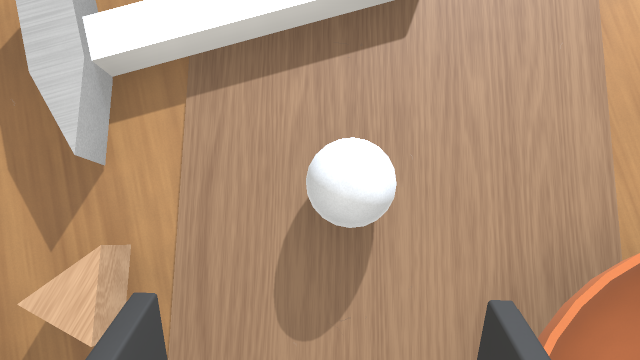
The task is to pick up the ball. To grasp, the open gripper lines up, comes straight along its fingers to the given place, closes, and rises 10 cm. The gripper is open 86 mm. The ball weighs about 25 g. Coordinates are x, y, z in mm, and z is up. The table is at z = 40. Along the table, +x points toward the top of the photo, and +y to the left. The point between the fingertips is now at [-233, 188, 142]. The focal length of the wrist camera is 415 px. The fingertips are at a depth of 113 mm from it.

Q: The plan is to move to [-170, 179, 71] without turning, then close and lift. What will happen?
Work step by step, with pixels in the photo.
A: Open fingertips: [248, 156] and [434, 159]
Their height above the table: 31 mm
Way in: clear.
The fingers overlap it by 18 mm from their tips.
Width at the pads: 41 mm
Once gripped, the pads press on it about 15° from head-on.
Weight: about 25 g
Center of mass: [350, 182]
The pads can hold that.
Answer: It's held firmly, and lifts cleanly.

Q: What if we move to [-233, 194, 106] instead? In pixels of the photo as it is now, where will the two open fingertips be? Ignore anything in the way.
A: [186, 309] and [426, 314]

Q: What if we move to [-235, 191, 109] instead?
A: [190, 315] and [436, 321]

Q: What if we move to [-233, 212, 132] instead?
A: [95, 323] and [384, 329]

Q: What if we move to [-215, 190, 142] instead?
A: [159, 264] and [468, 270]
